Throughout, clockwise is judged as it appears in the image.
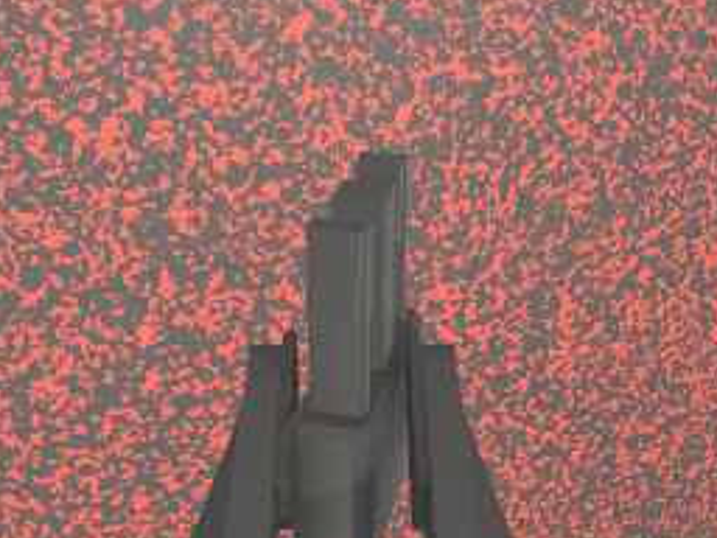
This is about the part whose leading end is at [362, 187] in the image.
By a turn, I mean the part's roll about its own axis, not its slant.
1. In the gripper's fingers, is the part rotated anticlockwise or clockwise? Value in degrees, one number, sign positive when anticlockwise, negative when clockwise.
-13.3
